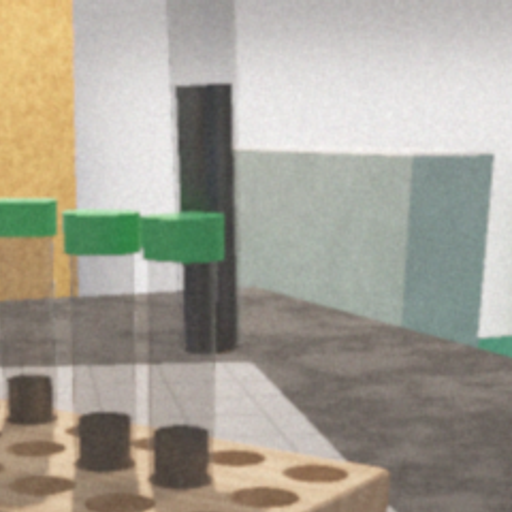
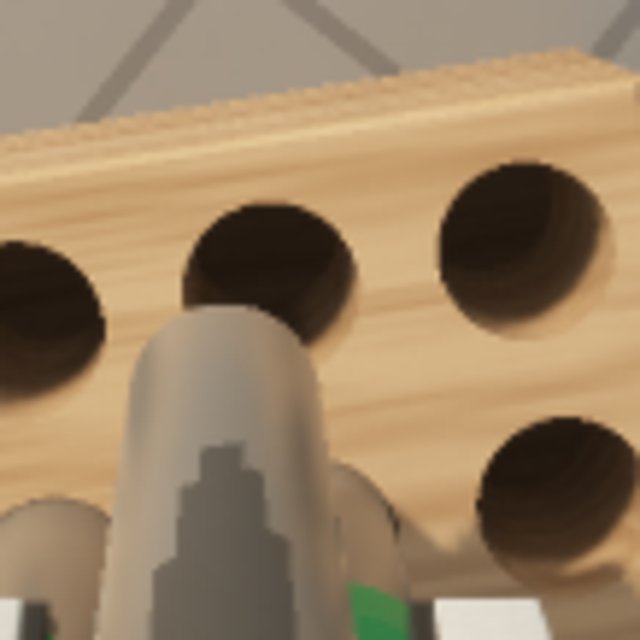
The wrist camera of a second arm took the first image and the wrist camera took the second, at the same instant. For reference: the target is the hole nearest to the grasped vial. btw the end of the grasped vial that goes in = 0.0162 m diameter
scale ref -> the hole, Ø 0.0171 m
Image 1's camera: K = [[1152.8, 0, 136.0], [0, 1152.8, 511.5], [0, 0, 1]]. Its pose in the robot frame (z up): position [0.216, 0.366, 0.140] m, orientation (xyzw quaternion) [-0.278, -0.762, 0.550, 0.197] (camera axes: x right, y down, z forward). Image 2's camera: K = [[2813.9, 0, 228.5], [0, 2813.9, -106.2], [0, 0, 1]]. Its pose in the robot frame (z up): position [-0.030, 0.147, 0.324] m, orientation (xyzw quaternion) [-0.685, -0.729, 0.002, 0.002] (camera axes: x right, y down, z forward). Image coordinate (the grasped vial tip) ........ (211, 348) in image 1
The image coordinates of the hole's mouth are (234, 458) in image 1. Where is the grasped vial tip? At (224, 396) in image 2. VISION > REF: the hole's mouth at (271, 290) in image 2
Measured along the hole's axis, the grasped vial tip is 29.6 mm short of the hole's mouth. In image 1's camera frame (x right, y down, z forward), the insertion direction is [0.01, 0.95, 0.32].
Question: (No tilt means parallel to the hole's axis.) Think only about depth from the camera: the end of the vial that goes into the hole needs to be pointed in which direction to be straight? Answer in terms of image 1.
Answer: Toward the camera

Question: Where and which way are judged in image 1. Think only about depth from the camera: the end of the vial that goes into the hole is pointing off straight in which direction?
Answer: Away from the camera

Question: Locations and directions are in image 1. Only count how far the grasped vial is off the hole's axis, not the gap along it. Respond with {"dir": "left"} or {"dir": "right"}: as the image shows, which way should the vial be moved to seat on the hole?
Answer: {"dir": "right"}

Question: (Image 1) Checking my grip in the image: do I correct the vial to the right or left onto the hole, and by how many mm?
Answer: Right, 6.6 mm

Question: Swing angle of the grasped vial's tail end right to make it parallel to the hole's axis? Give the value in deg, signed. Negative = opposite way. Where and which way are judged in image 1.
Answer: 2

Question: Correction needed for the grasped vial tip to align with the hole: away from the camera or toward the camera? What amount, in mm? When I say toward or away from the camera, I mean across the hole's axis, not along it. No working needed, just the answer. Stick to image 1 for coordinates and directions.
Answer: 0.6 mm away
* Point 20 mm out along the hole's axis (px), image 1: (236, 384)
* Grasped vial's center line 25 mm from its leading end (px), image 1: (208, 250)
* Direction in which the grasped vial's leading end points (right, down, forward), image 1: [0.05, 0.93, 0.36]
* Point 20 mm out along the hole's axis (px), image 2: (274, 321)
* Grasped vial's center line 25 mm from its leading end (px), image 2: (224, 474)
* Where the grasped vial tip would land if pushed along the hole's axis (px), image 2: (224, 342)
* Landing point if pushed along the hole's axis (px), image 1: (209, 458)

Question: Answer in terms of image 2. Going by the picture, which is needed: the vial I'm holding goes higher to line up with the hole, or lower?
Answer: higher

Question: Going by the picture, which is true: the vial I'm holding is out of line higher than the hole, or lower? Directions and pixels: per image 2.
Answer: lower
